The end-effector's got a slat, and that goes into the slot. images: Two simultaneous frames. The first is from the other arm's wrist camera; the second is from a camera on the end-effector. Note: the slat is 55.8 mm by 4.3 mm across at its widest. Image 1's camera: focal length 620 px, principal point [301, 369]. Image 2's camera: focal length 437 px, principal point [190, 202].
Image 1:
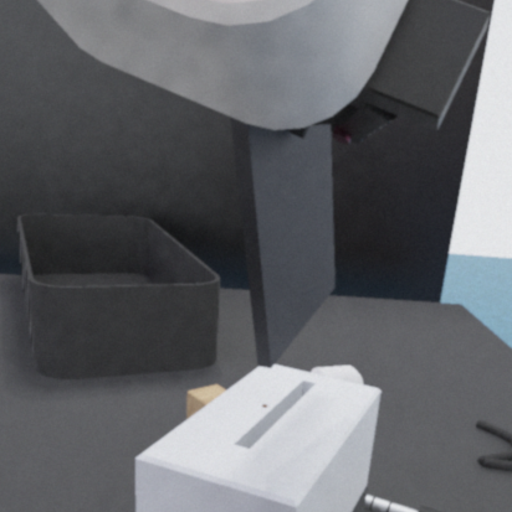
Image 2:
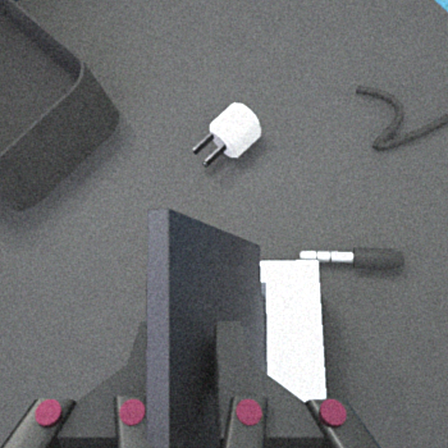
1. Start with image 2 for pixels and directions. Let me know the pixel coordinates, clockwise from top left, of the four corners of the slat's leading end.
[248, 245], [260, 245], [266, 401], [254, 400]

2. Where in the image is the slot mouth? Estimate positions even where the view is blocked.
[261, 347]

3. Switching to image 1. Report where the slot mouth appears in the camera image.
[279, 410]

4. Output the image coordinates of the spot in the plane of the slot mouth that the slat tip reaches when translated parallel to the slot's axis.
[292, 404]

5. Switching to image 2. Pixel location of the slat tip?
[257, 321]

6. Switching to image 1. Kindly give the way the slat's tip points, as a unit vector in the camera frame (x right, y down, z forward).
[0.05, 0.84, 0.54]

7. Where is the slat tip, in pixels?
[300, 323]

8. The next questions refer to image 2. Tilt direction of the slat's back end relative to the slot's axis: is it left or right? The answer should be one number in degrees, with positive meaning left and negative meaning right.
4

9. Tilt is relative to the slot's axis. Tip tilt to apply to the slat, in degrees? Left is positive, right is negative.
+4°

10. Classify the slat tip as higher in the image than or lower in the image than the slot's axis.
higher

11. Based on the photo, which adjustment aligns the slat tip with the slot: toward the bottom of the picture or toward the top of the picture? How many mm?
down, 7 mm

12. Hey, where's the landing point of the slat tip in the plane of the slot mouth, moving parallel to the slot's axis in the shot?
[266, 331]

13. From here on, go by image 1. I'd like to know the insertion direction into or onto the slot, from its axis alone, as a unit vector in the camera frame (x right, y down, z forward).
[-0.09, 0.92, 0.37]

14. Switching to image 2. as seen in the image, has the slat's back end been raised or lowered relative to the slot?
it's been lowered.

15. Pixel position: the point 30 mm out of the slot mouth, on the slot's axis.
[251, 339]

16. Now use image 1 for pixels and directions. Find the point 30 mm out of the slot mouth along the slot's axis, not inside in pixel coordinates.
[287, 324]

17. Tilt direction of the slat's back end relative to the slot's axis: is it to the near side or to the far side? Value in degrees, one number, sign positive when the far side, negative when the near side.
-11

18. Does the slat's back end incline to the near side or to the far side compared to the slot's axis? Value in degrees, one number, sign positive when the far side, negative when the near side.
-11

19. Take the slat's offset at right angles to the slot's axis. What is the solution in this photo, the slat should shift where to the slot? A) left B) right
A

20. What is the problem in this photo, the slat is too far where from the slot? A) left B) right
B
